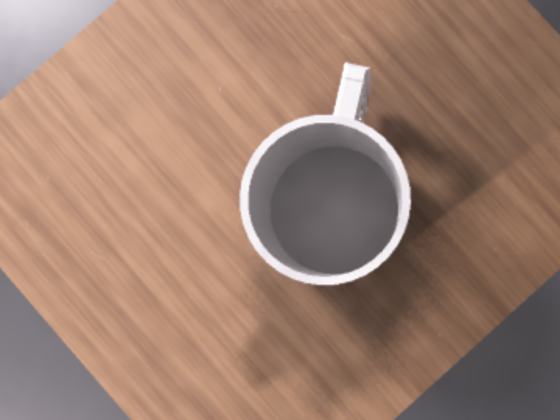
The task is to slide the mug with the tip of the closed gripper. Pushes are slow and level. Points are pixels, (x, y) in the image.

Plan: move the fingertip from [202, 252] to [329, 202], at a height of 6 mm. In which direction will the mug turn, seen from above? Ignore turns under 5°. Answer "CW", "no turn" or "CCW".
no turn
